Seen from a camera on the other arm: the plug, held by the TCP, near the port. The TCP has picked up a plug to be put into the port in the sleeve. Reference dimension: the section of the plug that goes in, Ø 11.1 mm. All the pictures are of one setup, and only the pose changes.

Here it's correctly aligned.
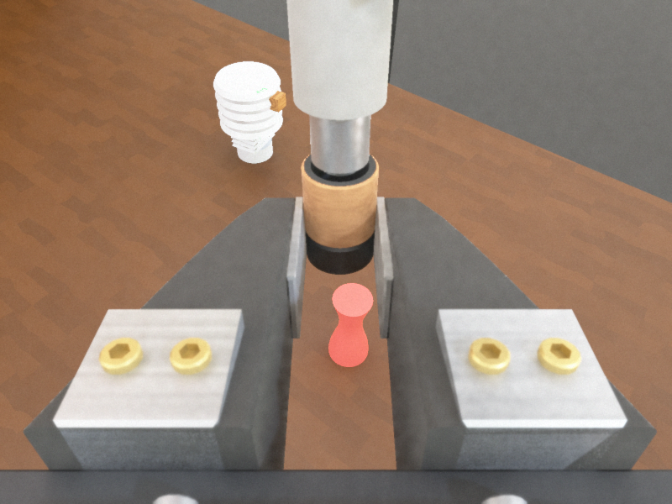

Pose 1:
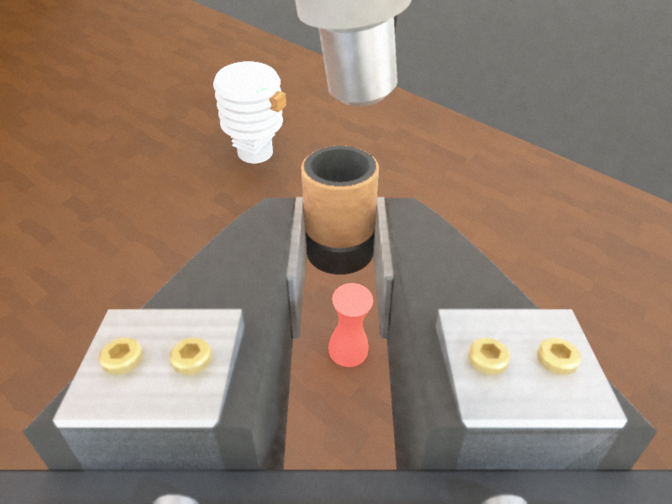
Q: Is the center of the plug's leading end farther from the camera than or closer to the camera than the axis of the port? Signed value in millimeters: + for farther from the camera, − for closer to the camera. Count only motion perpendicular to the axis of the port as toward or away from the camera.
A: -5.5
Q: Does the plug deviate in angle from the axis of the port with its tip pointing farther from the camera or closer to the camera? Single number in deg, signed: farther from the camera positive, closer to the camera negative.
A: 2.6
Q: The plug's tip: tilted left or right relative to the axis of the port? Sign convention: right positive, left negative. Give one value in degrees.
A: 7.6
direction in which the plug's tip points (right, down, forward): [0.13, 0.69, 0.71]
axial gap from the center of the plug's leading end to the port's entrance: 17.5 mm

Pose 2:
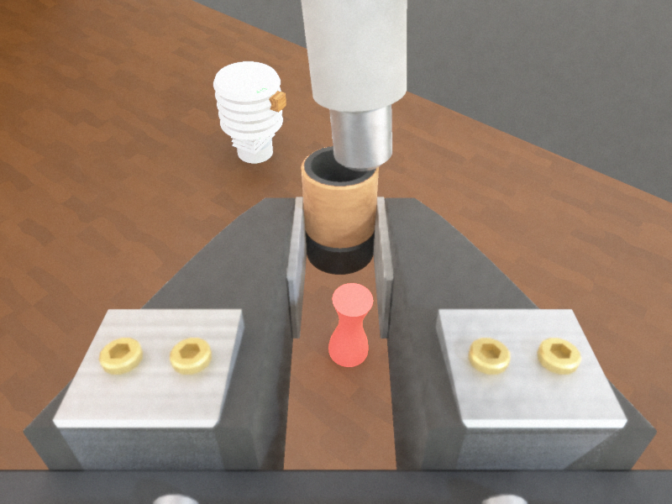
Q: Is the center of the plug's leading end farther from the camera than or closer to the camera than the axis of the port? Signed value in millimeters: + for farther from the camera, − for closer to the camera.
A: -0.2
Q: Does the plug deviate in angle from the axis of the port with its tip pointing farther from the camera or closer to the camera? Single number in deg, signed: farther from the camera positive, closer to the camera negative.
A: -2.3
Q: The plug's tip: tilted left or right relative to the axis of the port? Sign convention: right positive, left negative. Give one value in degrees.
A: 4.8
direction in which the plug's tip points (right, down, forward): [0.08, 0.75, 0.65]
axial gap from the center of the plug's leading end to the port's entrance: 1.3 mm

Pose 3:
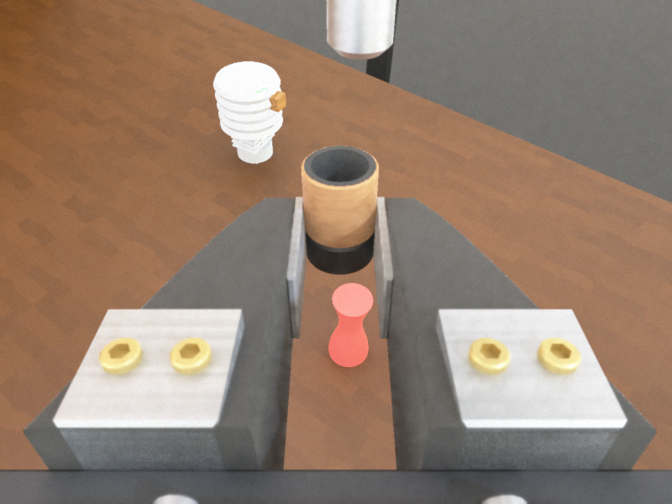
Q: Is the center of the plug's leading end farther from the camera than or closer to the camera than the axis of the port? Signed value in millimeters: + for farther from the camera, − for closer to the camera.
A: 3.3
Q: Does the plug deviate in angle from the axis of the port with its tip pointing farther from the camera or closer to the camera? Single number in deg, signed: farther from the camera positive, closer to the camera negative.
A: 0.2
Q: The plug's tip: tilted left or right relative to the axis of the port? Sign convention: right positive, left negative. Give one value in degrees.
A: -0.1
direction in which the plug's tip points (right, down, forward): [0.00, 0.72, 0.69]
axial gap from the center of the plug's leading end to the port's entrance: 21.1 mm

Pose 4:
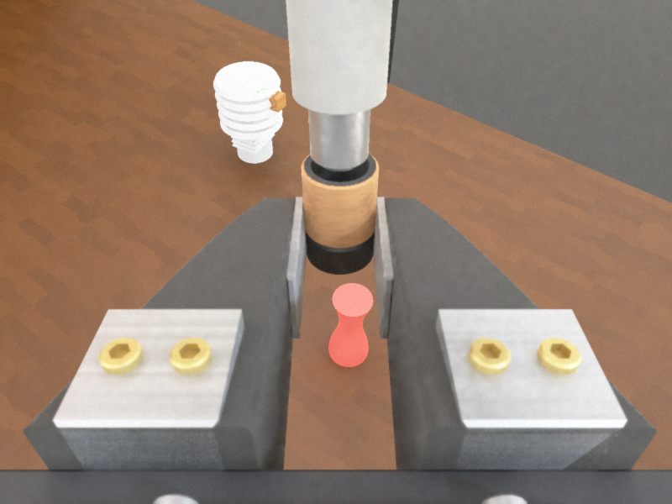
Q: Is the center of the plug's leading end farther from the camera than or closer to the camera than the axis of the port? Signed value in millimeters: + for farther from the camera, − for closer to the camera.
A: -0.1
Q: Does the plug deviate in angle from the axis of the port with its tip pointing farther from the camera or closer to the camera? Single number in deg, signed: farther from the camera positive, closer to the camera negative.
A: 0.0
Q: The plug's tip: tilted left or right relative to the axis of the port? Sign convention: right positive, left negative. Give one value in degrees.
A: 0.0
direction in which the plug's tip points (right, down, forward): [0.00, 0.73, 0.69]
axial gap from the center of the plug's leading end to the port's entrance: 1.2 mm

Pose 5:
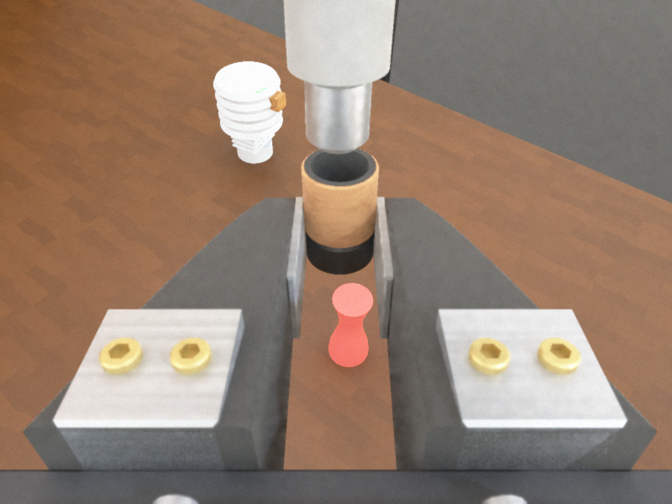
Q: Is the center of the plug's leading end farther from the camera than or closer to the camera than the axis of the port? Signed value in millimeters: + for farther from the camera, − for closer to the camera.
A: -4.5
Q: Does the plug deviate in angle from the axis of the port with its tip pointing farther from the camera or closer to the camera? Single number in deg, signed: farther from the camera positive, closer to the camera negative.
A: -1.4
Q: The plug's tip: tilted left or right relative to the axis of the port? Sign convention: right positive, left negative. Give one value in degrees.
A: -0.9
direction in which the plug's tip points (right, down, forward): [-0.02, 0.74, 0.67]
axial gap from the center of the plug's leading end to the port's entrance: 7.7 mm

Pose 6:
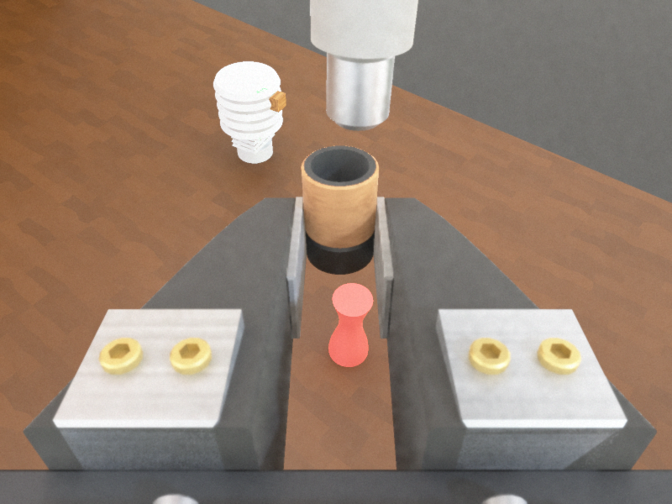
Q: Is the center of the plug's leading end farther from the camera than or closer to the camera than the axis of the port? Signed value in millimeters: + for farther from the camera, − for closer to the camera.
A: -1.4
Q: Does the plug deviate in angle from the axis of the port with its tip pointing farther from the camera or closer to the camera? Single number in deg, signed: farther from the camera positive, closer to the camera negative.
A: -2.2
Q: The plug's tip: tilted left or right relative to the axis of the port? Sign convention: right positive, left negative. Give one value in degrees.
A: -1.8
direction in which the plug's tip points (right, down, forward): [-0.03, 0.75, 0.66]
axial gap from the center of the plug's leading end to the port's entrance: 10.4 mm

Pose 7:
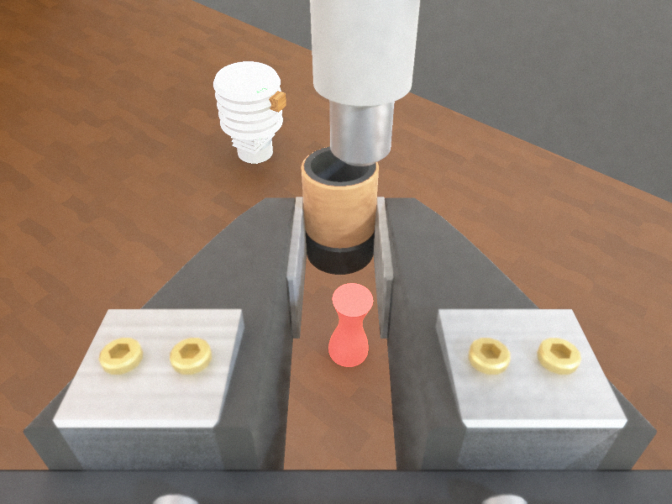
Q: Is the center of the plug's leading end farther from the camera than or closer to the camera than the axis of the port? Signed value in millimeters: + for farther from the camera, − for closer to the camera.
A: -2.2
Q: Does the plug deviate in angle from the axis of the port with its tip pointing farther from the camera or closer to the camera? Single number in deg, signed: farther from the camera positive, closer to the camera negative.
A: 0.2
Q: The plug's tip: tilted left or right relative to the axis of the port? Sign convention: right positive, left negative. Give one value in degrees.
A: 0.1
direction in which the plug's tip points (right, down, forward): [0.00, 0.72, 0.69]
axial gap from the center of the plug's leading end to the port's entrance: 3.9 mm
